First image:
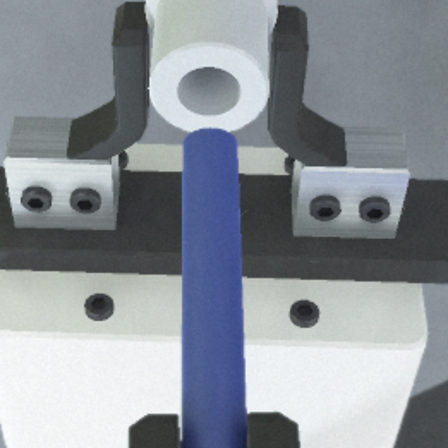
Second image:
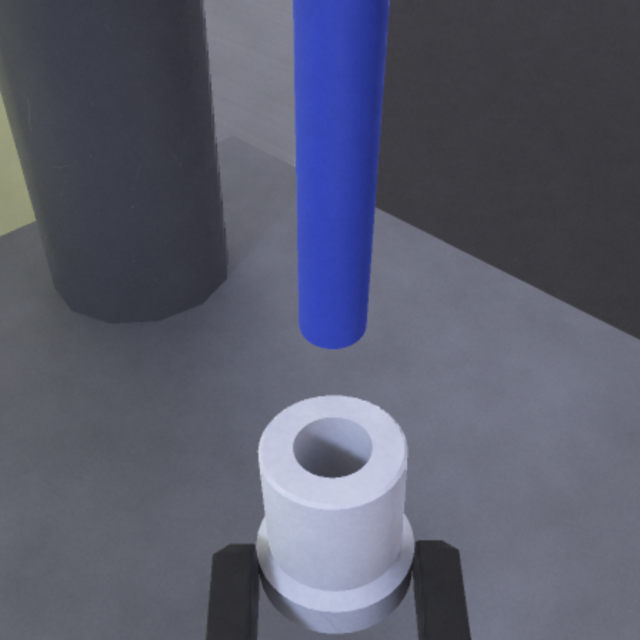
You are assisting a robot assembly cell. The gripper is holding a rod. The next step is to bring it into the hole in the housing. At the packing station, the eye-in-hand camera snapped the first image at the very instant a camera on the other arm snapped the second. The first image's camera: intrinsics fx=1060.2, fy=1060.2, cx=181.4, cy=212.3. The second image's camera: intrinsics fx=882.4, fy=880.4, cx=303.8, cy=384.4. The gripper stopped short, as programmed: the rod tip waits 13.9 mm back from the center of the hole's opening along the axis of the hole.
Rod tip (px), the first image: (210, 145)
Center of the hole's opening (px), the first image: (208, 92)
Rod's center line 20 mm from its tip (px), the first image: (212, 289)
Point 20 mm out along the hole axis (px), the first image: (205, 204)
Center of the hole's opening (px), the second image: (332, 446)
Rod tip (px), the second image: (332, 323)
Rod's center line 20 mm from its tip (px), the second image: (337, 152)
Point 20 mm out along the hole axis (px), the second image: (328, 299)
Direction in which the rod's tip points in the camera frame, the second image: [0.01, 0.62, 0.79]
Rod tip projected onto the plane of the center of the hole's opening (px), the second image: (334, 420)
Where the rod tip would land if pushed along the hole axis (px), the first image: (212, 70)

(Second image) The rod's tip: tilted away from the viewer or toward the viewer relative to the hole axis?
Away

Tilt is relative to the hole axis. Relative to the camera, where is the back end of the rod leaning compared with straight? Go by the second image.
Toward the camera

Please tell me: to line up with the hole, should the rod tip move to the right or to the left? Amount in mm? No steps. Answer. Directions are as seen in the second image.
0.3 mm left

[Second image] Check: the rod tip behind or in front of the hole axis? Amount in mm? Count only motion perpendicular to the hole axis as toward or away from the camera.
3.7 mm behind

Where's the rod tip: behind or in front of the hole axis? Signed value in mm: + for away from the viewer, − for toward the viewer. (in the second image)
3.7

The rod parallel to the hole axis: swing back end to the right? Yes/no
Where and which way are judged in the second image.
No

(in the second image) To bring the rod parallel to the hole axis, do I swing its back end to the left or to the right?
Left
